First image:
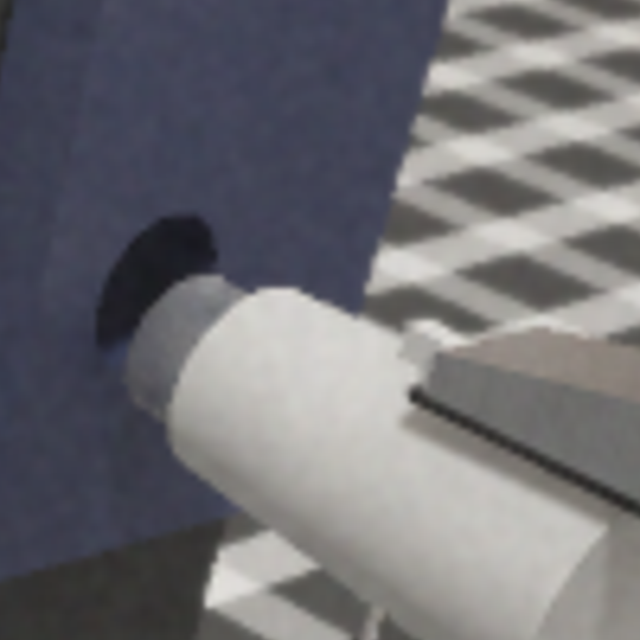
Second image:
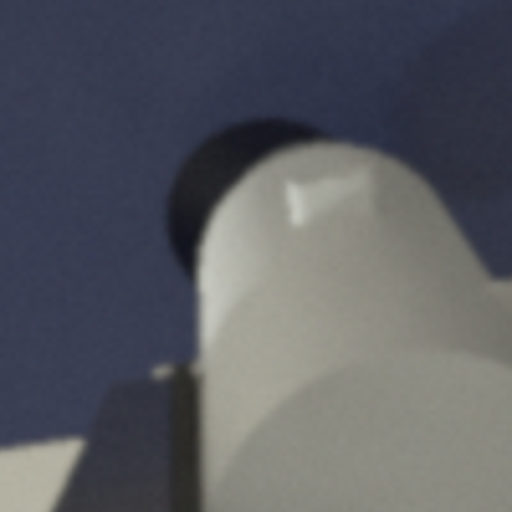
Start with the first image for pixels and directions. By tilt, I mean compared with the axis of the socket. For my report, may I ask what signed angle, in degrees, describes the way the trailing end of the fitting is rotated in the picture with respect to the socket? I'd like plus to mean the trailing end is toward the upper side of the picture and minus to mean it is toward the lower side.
-2°
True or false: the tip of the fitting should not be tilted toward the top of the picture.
True
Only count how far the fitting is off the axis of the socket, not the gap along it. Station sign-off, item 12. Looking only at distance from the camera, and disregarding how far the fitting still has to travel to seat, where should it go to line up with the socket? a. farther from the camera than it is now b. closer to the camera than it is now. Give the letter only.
b
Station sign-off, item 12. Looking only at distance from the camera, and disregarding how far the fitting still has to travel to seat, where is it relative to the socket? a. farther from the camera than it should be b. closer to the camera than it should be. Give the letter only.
a
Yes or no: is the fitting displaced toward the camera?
No
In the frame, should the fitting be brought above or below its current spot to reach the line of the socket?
Above
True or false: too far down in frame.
True
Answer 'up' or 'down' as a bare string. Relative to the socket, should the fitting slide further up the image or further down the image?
up
